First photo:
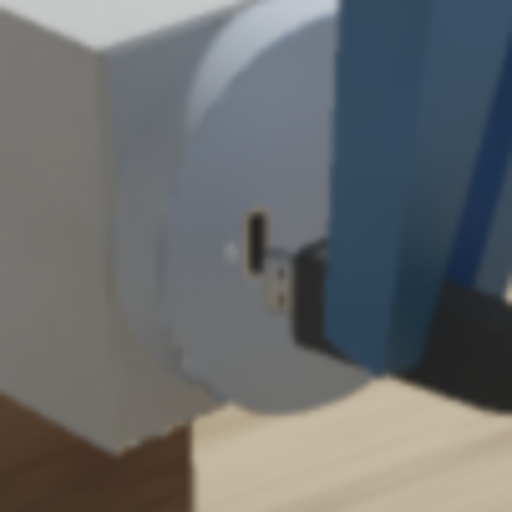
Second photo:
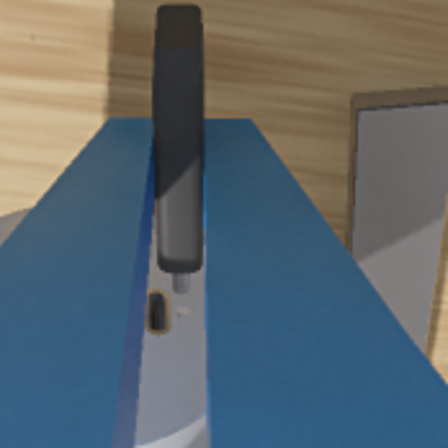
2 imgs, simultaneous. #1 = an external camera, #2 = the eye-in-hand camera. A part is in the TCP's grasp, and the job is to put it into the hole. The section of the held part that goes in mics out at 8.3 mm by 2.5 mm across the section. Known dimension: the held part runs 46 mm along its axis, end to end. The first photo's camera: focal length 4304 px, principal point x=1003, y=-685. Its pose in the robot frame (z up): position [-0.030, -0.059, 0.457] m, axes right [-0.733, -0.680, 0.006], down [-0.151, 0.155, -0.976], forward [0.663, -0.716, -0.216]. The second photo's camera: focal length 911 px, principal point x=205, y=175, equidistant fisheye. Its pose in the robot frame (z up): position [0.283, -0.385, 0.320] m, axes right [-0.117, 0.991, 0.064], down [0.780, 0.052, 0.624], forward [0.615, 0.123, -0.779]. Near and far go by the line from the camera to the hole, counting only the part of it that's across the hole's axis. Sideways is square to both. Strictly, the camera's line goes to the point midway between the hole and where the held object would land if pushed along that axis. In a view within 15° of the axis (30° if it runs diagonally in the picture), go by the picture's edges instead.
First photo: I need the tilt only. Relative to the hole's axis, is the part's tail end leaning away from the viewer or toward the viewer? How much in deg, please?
away, 4 degrees
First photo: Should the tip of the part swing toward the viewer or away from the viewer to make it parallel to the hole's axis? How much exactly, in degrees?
away, 4 degrees
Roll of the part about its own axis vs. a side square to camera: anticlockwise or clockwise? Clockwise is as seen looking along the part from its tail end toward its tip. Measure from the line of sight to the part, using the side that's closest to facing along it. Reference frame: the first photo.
anticlockwise
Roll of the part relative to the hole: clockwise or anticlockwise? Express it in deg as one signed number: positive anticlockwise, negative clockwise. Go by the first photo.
-3
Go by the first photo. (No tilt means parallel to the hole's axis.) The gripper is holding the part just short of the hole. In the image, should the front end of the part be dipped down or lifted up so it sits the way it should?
up
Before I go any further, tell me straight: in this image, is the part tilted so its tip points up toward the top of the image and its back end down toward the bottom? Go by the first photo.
No
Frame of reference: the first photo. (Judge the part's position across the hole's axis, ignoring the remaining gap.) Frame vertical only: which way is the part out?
Toward the bottom
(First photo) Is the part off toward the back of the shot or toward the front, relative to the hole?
Toward the front
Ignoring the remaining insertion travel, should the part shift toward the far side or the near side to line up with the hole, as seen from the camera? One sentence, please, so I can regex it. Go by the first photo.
It should shift toward the far side.
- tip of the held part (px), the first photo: x=270, y=277
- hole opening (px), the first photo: x=256, y=244
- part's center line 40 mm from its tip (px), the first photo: x=500, y=357
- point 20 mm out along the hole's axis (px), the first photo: x=354, y=290
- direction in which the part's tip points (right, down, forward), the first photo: [-0.80, -0.11, 0.59]
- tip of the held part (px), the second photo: x=181, y=276
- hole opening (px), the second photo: x=157, y=311
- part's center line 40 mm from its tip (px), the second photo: x=178, y=63
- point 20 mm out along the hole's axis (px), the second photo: x=168, y=219
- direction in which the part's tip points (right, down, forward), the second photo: [-0.01, 0.77, 0.64]
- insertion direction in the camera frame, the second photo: [-0.12, 0.78, 0.61]
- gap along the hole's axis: 7 mm
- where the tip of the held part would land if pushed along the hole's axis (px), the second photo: x=176, y=306
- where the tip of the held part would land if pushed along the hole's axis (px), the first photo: x=236, y=261
